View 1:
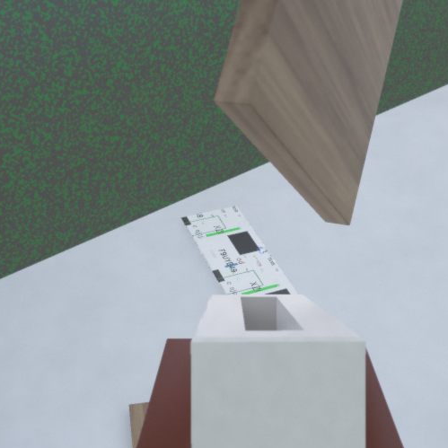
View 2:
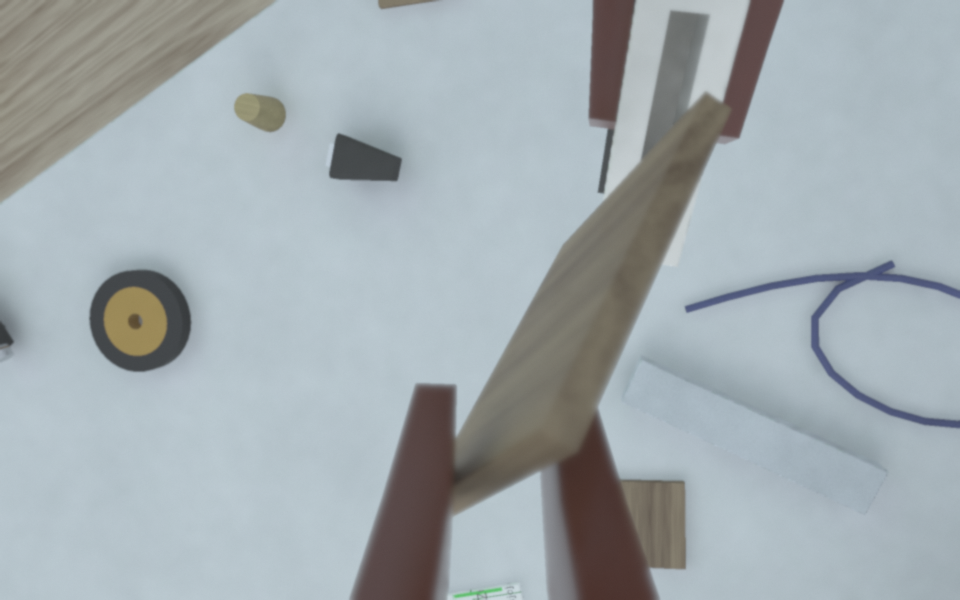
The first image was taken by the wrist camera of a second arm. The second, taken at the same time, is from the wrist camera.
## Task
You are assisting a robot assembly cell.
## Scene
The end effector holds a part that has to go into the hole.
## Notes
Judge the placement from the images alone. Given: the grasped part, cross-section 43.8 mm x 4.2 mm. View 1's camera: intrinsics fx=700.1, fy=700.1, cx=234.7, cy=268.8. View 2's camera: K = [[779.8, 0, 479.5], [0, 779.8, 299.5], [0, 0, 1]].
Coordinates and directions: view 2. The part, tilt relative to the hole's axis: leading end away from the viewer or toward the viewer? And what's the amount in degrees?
toward, 8°
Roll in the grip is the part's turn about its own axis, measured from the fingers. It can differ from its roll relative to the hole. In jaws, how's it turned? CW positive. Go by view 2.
+20°
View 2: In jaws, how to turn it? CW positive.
-20°
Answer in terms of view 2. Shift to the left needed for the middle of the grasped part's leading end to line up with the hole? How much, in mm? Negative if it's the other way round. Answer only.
-3.7
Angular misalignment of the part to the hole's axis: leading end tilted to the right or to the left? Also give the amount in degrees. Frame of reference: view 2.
right, 15°
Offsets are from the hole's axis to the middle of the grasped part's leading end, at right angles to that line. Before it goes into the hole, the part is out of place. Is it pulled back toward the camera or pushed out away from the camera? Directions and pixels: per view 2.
Pulled back
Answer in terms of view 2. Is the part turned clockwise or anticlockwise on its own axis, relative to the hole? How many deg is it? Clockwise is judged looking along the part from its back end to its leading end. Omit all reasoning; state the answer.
clockwise, 24°
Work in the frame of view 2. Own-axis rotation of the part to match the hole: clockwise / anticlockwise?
anticlockwise
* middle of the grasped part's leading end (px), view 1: (295, 177)
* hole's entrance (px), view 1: (264, 309)
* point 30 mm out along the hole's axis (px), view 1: (264, 82)
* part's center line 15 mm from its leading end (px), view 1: (322, 70)
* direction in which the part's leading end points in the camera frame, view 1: [-0.25, 0.96, -0.13]
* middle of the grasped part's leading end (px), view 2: (634, 186)
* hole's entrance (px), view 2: (662, 140)
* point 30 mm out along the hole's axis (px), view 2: (653, 254)
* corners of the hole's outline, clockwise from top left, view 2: (670, 10), (710, 14), (656, 244), (624, 239)
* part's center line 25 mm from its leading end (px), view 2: (573, 305)
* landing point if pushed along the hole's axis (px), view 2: (641, 126)
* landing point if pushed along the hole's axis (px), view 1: (295, 311)
